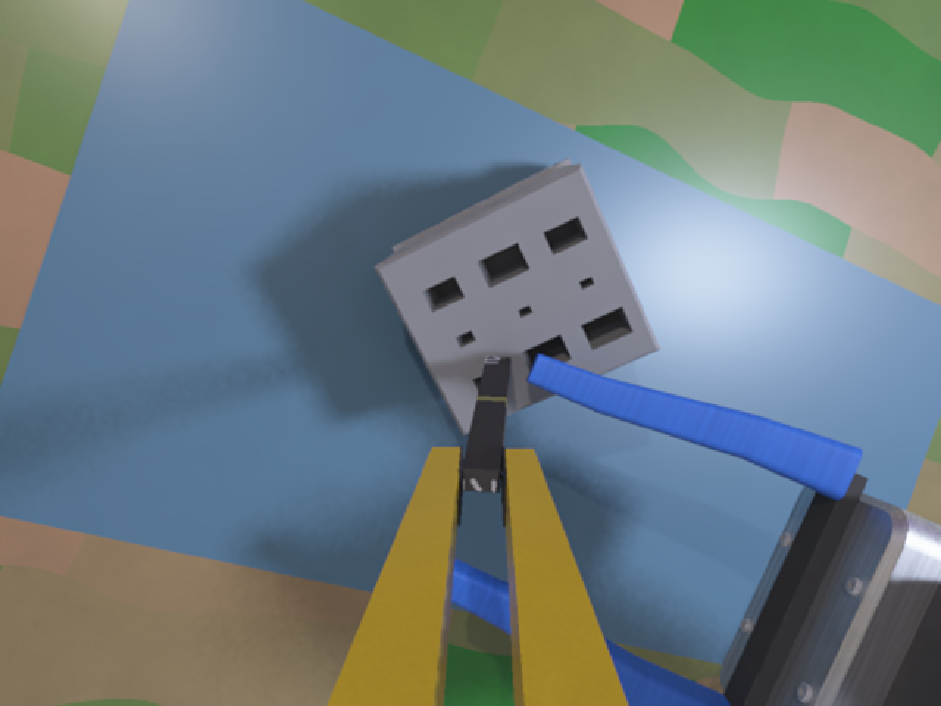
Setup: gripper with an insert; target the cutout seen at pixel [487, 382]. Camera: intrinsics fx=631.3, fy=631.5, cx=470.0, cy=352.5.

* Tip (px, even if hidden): [498, 364]
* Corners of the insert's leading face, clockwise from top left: [487, 357], [509, 358], [509, 370], [487, 370]
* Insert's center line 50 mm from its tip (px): [489, 421]
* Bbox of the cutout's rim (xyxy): [472, 369, 502, 394]
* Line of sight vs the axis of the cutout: 18.7 degrees
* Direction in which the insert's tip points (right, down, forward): [0.09, -0.29, 0.95]
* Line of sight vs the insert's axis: 18.0 degrees
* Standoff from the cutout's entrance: 0.3 mm
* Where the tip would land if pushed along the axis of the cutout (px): [498, 363]
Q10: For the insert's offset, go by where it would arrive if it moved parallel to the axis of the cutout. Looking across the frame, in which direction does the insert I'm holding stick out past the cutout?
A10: To the right.
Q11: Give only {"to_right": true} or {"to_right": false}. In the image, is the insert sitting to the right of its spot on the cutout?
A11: {"to_right": true}
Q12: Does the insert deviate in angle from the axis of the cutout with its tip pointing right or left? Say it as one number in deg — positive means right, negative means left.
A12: 1.9
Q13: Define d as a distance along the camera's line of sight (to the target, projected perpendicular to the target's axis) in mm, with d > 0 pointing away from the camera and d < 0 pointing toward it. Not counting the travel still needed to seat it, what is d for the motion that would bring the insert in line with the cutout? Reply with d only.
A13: 6.9
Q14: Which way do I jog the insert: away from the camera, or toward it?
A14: away
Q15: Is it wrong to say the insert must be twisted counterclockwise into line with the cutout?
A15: No
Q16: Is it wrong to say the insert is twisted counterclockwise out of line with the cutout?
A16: Yes
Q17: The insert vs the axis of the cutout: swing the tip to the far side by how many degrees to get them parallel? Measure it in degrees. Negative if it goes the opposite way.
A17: 0.9
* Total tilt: 2.1 degrees
